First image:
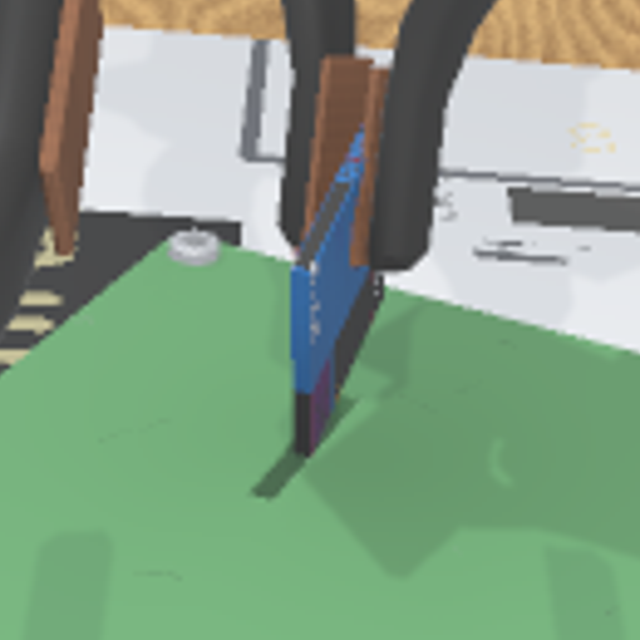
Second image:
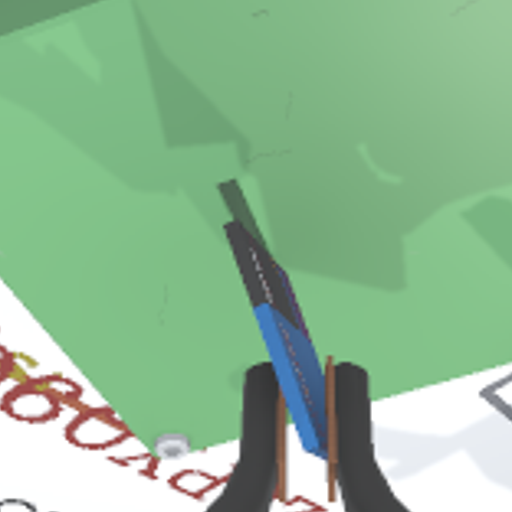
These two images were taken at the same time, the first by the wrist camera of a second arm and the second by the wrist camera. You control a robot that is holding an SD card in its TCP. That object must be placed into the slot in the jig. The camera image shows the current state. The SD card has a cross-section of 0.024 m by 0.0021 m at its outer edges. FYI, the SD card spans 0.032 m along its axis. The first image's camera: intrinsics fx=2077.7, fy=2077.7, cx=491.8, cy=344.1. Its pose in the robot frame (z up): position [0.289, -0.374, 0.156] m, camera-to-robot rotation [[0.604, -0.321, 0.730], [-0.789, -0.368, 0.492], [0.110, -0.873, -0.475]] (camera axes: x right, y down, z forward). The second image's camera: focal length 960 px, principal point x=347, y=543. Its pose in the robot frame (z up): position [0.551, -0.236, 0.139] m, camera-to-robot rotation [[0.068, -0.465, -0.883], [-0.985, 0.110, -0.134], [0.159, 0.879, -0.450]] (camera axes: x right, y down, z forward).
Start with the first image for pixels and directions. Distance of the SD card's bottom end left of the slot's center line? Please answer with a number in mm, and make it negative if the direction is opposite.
-3.0

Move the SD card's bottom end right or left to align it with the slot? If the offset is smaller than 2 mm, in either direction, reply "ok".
left

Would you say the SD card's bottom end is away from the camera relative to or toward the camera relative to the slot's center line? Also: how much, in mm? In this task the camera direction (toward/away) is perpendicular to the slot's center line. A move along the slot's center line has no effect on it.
away, 4.3 mm

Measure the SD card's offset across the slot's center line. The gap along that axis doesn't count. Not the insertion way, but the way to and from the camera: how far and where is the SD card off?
4.3 mm too far from the camera

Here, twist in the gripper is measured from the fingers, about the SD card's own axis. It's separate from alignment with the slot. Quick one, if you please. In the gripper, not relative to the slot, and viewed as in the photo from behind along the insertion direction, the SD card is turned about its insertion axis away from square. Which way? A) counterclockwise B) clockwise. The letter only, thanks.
A

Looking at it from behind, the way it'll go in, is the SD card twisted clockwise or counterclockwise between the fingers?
counterclockwise

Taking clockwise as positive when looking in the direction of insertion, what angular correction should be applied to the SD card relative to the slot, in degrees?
4°

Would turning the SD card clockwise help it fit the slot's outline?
Yes.

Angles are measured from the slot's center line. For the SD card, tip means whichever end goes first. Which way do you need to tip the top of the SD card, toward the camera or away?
away

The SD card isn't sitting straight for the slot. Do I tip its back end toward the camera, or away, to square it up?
Away

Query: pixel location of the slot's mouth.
x=306, y=443

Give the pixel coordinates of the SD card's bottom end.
x=339, y=375

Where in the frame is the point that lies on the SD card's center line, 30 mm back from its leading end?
x=342, y=197

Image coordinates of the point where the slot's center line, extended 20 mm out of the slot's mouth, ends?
x=319, y=285

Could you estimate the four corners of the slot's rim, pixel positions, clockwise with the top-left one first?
x=338, y=391, x=359, y=397, x=271, y=498, x=248, y=492

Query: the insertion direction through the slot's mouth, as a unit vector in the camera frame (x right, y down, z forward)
[-0.11, 0.87, 0.48]

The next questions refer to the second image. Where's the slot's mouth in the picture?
x=255, y=243

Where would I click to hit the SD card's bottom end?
x=257, y=250

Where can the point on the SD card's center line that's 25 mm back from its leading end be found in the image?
x=315, y=412

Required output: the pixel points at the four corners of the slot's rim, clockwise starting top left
x=216, y=185, x=235, y=179, x=288, y=293, x=271, y=298

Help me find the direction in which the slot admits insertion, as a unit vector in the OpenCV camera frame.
[-0.16, -0.88, 0.45]

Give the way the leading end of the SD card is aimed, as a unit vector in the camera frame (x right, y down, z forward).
[-0.33, -0.94, 0.09]

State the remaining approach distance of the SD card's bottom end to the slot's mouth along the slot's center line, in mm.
6.7 mm

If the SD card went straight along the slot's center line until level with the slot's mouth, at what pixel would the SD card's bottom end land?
x=252, y=216

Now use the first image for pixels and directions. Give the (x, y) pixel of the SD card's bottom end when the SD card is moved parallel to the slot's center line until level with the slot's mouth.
x=334, y=425
